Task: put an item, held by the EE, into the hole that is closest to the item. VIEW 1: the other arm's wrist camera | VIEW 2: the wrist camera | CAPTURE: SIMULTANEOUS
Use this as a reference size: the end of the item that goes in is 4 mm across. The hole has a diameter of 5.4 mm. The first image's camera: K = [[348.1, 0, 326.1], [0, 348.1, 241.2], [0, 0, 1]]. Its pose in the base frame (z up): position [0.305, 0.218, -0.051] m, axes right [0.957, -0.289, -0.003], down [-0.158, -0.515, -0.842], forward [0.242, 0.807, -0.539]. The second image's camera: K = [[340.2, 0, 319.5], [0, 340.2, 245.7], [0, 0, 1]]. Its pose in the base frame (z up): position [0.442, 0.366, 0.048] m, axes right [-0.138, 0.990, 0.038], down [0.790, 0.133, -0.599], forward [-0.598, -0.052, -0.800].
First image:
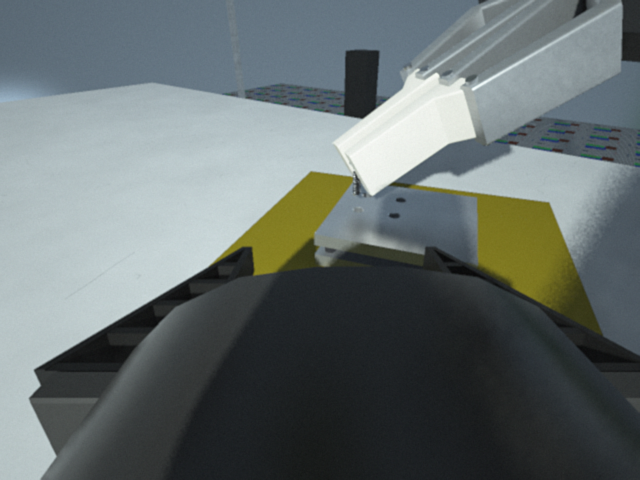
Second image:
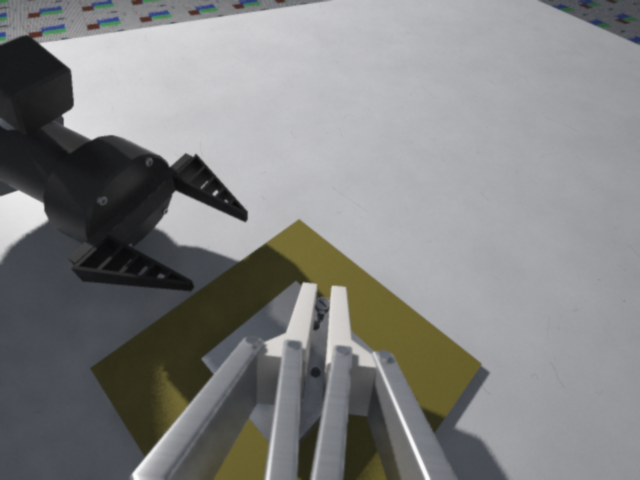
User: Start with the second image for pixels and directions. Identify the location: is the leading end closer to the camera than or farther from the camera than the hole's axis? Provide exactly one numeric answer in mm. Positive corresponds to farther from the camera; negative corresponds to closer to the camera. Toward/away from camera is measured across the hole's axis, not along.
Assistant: 0.3

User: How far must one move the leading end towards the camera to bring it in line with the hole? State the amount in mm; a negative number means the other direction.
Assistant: 0.3

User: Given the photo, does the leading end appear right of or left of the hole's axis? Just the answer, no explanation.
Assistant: Right

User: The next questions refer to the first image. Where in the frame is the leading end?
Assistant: [356, 194]

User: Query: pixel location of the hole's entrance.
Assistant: [358, 209]

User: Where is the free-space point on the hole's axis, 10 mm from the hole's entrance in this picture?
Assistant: [359, 190]

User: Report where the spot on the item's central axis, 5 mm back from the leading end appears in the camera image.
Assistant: [356, 184]

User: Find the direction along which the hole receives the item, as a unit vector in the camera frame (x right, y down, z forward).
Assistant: [0.00, 0.84, 0.54]

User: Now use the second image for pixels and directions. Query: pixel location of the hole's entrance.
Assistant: [315, 325]

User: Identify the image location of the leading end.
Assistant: [319, 319]

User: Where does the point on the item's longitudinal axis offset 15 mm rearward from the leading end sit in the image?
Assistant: [322, 307]

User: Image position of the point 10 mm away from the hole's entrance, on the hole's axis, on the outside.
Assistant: [316, 317]

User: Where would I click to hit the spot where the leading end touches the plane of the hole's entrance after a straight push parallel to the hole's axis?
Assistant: [319, 325]

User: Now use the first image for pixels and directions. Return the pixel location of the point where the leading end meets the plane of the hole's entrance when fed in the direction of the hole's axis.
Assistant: [355, 207]

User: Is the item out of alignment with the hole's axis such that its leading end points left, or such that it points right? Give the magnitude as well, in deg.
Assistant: Right, 1.1 degrees
